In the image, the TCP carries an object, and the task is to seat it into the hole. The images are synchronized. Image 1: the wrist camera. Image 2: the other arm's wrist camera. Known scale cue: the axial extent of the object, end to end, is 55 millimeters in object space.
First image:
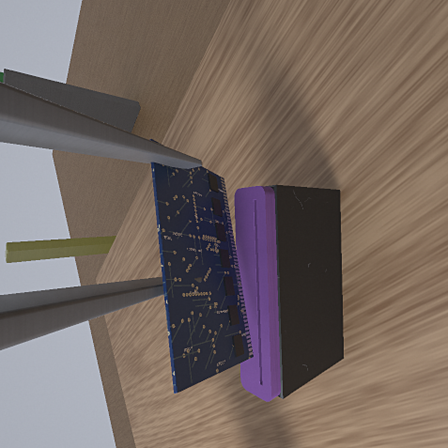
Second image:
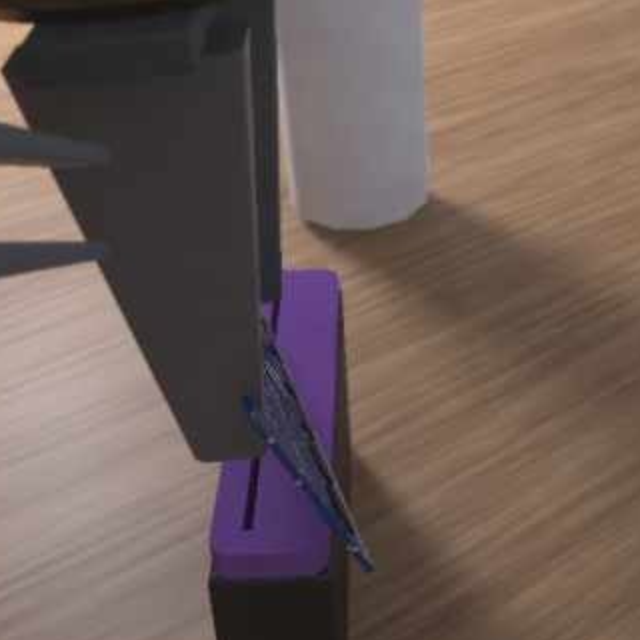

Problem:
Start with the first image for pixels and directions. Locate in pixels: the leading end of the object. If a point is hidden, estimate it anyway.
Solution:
[236, 261]
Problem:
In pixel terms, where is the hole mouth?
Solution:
[257, 293]
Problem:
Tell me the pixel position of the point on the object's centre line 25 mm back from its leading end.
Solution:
[208, 258]
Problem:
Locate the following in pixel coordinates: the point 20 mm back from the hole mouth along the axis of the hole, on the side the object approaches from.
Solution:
[227, 301]
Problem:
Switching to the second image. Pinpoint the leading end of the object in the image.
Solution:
[303, 413]
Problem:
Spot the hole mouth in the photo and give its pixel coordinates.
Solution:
[265, 388]
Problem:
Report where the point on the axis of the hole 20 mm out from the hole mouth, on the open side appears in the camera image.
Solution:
[258, 324]
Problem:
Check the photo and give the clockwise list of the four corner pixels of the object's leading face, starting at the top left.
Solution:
[253, 302], [258, 299], [370, 560], [364, 564]
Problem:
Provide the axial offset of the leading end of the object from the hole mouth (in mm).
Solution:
4.9
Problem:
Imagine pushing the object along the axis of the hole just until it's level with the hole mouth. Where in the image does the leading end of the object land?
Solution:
[305, 429]
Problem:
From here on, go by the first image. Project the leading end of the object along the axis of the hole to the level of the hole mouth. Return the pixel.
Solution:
[243, 260]
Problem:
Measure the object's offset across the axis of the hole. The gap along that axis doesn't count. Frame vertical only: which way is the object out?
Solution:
Toward the top
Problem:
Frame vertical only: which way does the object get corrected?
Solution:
Toward the bottom
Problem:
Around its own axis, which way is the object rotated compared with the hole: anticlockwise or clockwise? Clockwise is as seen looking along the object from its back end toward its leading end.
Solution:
anticlockwise
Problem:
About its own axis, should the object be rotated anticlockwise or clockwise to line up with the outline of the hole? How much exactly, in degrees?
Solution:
18° clockwise
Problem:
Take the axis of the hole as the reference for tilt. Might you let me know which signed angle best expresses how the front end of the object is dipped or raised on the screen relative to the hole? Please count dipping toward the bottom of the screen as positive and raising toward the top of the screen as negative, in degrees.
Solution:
+7°
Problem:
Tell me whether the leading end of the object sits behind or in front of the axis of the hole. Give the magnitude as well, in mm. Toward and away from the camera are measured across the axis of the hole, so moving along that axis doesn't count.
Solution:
6.5 mm behind
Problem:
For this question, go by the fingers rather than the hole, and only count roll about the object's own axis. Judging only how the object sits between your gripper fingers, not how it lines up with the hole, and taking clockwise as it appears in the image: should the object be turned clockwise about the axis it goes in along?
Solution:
Yes
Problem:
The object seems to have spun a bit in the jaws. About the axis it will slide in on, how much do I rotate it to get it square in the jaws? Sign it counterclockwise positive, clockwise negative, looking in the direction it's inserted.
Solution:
-16°
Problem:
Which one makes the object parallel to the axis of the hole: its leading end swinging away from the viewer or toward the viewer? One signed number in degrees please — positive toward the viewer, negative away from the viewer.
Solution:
23
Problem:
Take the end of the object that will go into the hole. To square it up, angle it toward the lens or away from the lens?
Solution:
Toward the lens
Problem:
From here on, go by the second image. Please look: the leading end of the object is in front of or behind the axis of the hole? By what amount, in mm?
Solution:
18.3 mm in front
